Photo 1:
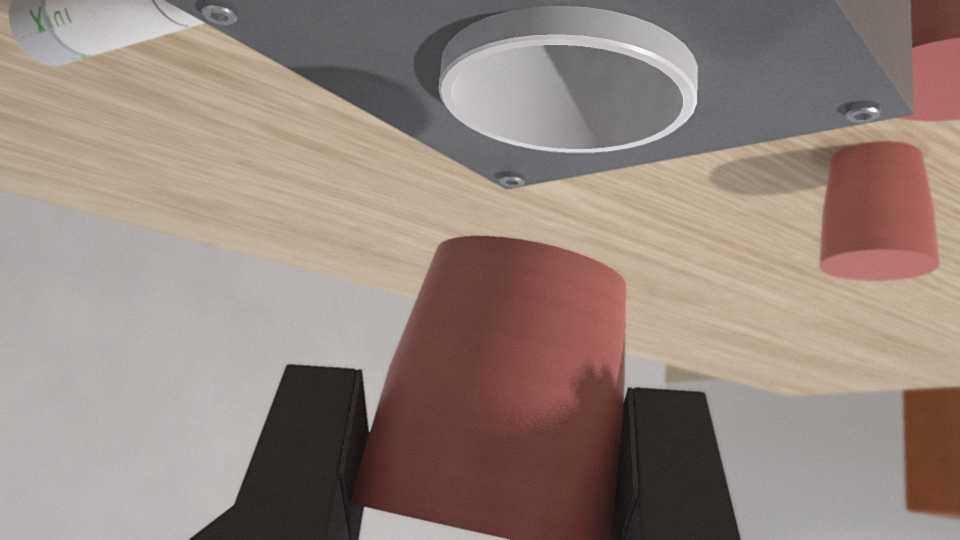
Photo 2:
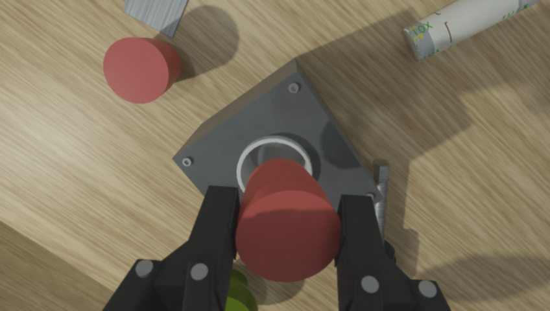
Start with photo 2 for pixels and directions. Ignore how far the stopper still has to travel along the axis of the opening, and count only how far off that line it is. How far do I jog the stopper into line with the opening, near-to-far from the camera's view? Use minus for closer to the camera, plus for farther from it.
+4.5 mm

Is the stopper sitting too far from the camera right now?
No

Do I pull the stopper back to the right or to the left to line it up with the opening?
left

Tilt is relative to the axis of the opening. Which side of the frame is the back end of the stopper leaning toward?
Right
